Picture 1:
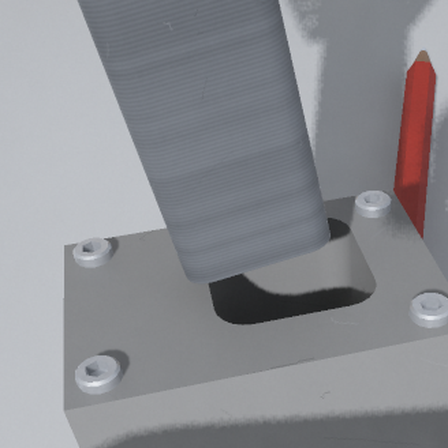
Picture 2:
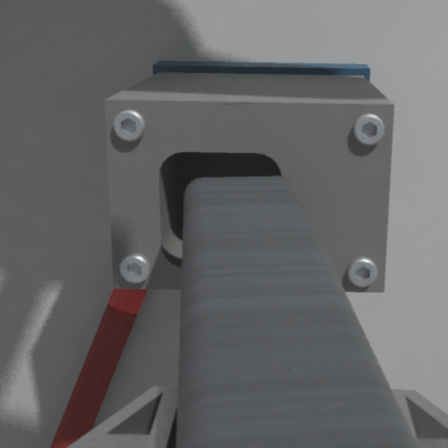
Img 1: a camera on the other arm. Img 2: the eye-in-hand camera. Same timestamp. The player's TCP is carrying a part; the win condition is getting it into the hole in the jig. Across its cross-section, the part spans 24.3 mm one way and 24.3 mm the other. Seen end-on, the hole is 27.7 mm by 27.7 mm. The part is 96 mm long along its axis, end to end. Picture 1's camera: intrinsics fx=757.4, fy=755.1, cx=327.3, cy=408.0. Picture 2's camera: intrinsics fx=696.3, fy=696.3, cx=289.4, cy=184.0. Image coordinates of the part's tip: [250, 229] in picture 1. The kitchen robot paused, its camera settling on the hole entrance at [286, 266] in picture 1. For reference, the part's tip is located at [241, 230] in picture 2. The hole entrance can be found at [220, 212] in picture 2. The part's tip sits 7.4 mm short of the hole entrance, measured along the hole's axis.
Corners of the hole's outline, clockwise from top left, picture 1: [198, 238], [342, 212], [384, 299], [218, 330]
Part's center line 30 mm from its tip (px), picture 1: [194, 48]
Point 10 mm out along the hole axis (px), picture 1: [280, 217]
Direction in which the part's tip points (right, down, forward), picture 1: [0.19, 0.69, 0.69]
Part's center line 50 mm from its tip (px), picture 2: [263, 348]
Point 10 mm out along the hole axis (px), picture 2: [216, 225]
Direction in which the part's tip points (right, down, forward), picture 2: [-0.13, -0.30, 0.95]
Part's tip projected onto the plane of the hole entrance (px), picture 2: [243, 220]
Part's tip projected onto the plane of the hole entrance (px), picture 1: [255, 266]

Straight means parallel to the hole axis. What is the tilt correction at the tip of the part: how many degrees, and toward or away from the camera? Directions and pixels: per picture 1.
2° away from the camera

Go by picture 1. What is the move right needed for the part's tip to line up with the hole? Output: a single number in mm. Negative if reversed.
+5.3

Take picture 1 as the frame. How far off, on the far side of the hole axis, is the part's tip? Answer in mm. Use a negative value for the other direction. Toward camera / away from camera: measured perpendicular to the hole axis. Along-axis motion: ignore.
+1.3

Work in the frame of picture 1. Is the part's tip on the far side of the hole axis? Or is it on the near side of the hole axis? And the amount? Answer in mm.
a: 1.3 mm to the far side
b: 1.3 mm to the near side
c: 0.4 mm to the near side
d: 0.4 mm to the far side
a

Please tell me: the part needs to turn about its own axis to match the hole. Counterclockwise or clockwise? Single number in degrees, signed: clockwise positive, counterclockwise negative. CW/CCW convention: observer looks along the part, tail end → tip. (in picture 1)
0

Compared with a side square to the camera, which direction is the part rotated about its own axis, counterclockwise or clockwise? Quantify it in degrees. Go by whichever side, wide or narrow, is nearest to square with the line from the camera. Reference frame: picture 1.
0 degrees

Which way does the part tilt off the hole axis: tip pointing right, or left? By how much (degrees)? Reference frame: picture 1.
Right, 8 degrees

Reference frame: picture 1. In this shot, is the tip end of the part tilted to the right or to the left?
It's tilted to the right.
